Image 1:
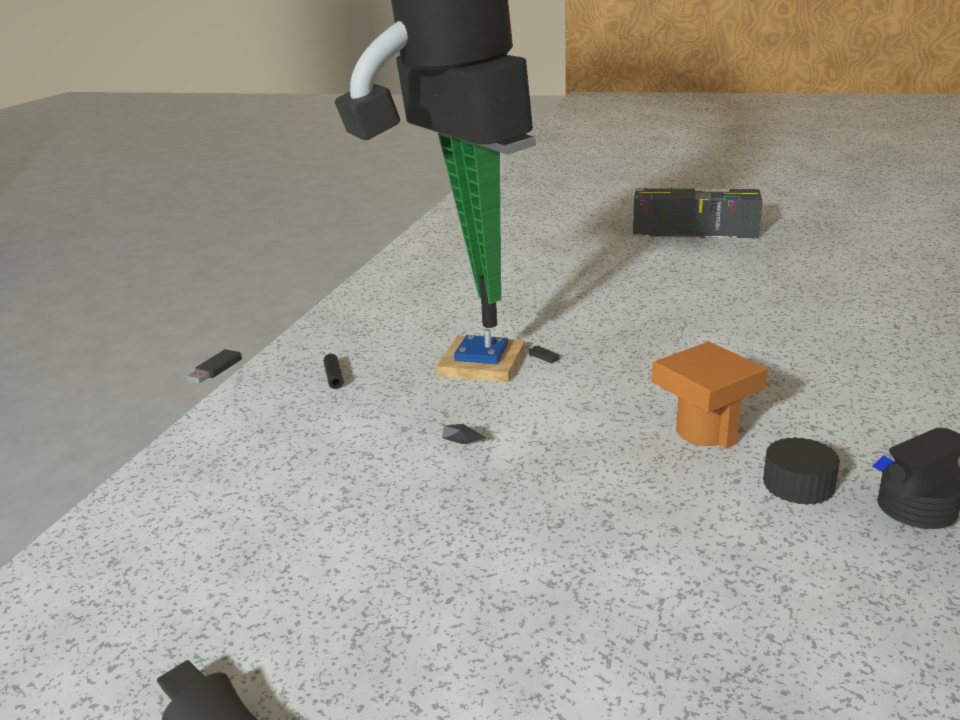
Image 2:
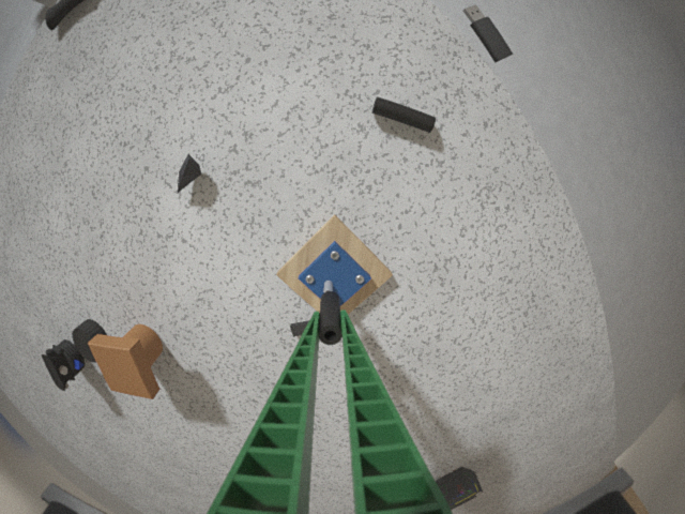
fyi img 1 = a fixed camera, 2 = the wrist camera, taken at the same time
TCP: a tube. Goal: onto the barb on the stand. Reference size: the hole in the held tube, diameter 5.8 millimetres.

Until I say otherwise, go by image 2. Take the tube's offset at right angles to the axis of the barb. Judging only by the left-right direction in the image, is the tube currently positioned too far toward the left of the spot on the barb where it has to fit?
No
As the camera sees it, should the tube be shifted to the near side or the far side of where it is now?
the near side
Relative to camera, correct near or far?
Near
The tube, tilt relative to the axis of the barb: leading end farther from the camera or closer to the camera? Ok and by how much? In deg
0°
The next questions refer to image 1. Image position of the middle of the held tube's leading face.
(489, 325)
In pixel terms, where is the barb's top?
(487, 329)
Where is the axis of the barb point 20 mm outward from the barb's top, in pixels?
(486, 305)
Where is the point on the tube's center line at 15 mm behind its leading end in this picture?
(489, 306)
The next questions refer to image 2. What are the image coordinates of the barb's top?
(328, 293)
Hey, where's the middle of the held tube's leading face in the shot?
(330, 299)
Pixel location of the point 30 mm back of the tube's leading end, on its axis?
(330, 326)
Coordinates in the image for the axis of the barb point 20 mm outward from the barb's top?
(328, 309)
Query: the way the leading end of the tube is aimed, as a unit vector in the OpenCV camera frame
[-0.03, -0.30, 0.95]
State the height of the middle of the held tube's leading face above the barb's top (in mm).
3 mm
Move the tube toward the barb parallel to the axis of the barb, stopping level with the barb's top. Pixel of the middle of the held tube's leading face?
(330, 297)
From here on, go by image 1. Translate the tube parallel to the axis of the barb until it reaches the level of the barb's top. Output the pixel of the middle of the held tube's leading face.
(490, 328)
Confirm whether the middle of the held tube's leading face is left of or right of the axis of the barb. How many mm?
Right, 2 mm
